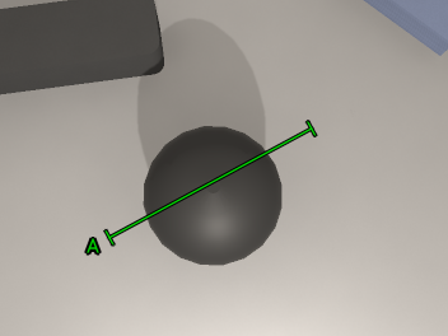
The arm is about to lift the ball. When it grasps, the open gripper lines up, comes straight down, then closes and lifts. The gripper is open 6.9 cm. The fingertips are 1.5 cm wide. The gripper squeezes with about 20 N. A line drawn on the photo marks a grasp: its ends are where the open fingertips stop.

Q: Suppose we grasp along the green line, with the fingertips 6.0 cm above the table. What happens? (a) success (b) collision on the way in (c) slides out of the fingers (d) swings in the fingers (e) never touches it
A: e
